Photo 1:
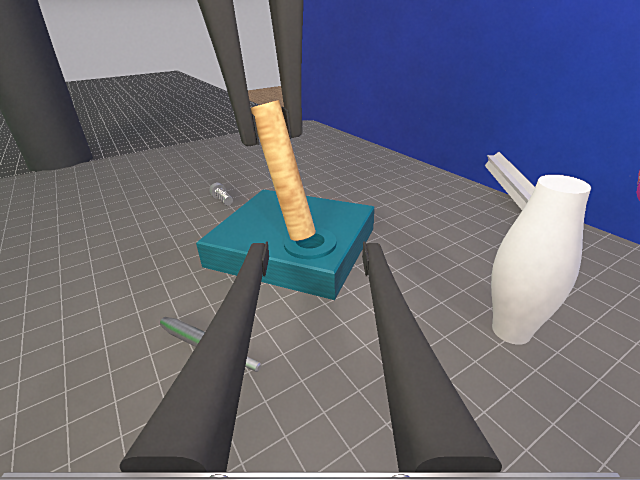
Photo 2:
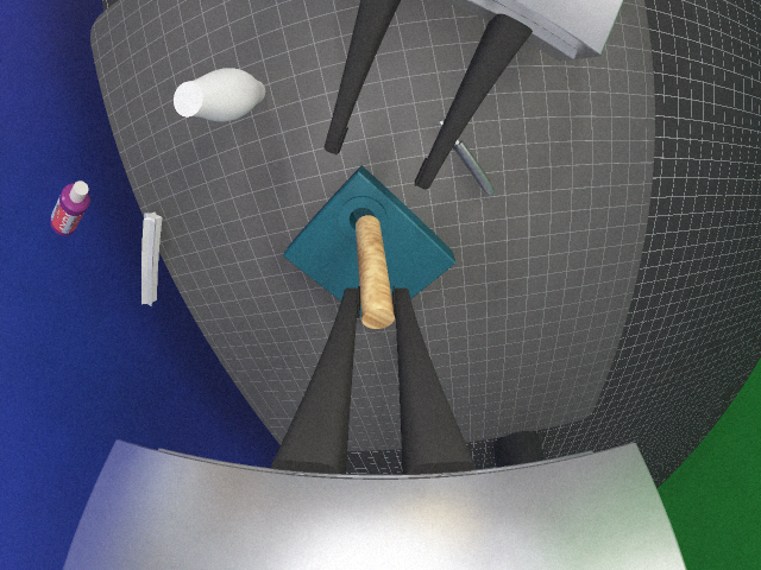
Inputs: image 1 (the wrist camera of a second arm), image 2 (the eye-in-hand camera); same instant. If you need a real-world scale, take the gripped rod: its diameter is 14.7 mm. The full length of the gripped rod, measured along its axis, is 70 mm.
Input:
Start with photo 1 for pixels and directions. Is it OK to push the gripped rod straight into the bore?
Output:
No. Tilt the gripped rod's back end 12° to the right and 11° nearer to the camera, pivoting on its tip. Shift the gripped rod 4 mm to the right and 1 mm nearer to the camera. Then slide it straight in.
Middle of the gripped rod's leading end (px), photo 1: [302, 234]
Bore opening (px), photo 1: [310, 240]
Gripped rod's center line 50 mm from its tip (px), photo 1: [276, 145]
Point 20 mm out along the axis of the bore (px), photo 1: [308, 208]
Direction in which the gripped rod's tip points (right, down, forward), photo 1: [0.25, 0.89, 0.37]
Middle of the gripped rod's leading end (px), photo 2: [367, 225]
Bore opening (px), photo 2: [362, 220]
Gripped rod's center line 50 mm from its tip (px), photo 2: [374, 286]
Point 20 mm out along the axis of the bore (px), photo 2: [358, 233]
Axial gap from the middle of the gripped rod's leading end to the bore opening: 4 mm
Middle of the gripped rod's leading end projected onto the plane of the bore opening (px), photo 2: [368, 223]
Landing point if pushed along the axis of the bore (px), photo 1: [303, 240]
